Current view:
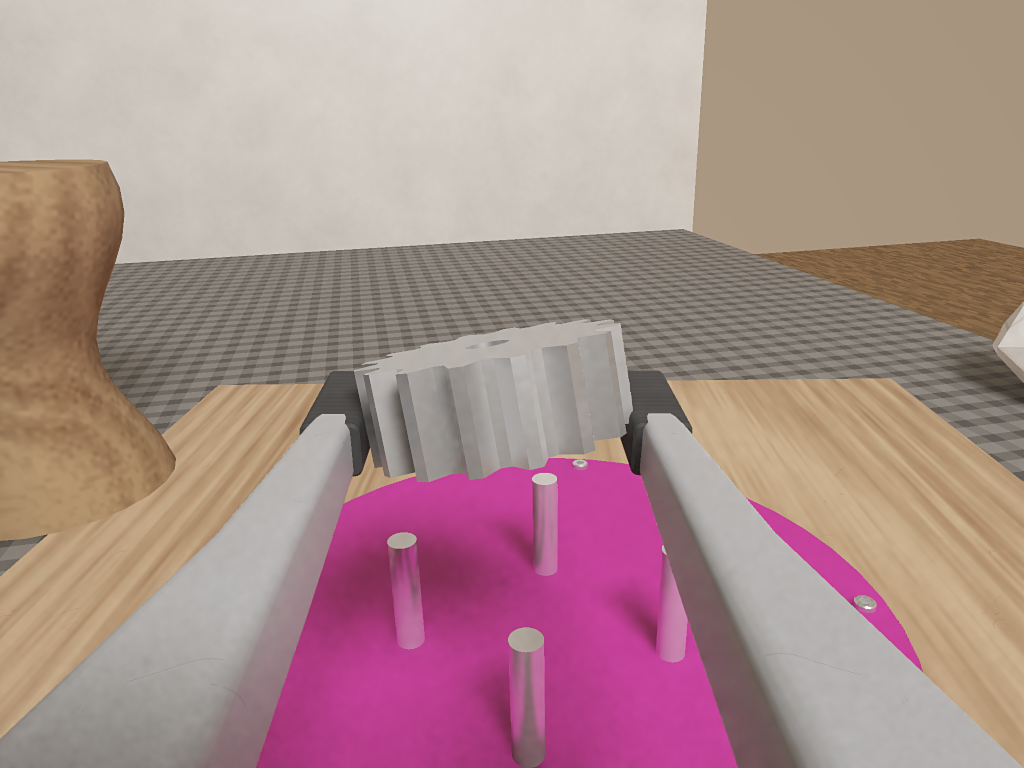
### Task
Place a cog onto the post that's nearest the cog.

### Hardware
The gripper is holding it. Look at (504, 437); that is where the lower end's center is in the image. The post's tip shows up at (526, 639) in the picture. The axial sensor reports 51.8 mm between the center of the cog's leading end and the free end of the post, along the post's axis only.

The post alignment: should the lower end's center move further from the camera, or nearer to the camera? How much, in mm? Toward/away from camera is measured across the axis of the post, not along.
further, 4.3 mm
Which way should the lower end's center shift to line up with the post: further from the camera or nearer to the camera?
further
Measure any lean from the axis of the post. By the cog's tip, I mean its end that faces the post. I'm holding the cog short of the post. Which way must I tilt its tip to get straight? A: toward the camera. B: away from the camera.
B
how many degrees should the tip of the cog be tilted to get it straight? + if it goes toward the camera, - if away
-11°
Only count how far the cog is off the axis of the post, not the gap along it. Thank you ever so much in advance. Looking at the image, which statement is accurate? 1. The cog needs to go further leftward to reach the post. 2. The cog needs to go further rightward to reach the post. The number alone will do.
2
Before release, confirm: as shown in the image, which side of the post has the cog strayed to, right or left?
Left
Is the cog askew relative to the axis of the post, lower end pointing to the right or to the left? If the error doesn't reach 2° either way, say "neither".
right
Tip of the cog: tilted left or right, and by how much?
Right by 8°
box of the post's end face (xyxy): [508, 627, 543, 652]
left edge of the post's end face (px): (508, 640)
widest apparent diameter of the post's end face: 36 px
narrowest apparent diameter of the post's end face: 25 px
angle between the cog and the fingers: 104°
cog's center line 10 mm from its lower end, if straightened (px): (502, 388)
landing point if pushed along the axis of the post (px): (510, 653)
